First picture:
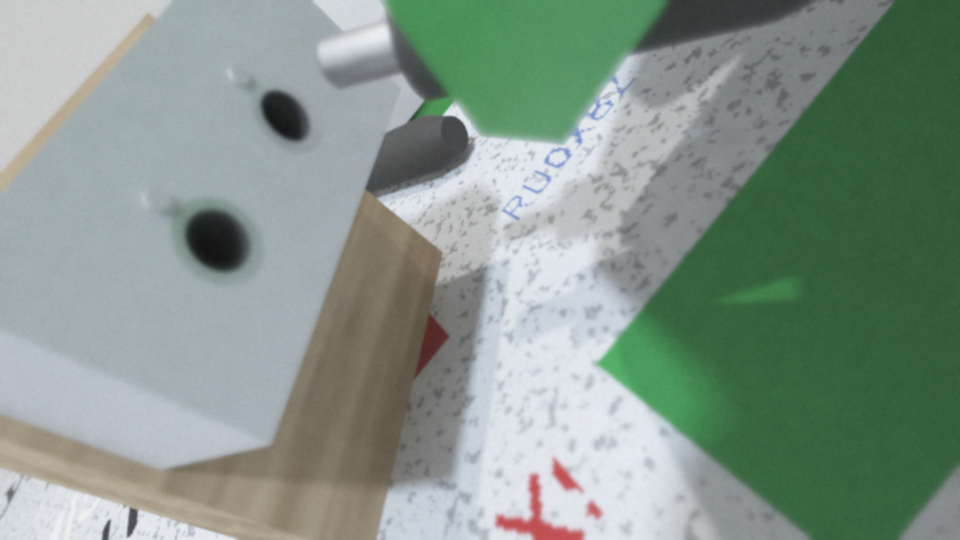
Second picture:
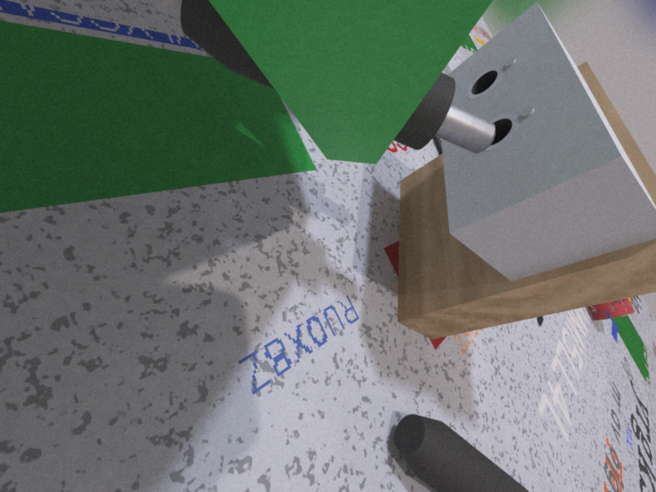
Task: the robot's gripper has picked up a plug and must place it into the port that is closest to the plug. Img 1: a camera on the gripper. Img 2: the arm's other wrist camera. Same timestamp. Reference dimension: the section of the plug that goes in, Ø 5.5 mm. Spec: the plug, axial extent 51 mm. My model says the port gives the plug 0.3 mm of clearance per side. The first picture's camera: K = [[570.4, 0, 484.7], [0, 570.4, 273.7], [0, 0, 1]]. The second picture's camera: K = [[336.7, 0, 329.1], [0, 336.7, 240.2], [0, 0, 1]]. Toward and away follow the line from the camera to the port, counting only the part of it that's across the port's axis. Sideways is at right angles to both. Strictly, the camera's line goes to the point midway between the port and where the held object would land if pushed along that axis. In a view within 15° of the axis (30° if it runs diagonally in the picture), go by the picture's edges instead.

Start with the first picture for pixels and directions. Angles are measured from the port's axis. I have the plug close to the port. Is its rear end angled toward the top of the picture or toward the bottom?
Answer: Bottom

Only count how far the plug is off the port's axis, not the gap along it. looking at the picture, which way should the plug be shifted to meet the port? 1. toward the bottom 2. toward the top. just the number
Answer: 1

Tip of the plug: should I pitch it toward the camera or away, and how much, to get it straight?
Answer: Away, 4°

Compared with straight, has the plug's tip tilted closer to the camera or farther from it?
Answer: Closer to the camera.

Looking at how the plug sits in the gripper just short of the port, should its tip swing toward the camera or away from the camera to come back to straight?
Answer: Its tip should swing 4° away from the camera.

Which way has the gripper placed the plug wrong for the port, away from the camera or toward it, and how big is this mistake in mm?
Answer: Away from the camera, 5.9 mm.

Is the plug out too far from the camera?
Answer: Yes
